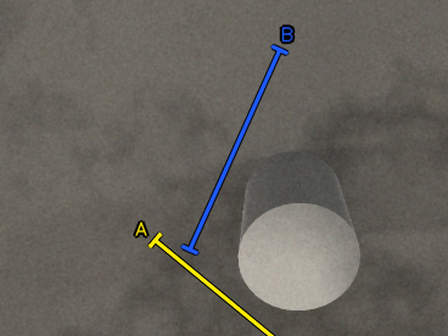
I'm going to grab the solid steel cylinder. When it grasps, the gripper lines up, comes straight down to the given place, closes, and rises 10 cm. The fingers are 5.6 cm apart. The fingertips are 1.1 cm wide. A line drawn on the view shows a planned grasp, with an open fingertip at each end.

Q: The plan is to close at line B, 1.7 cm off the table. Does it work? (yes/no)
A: no
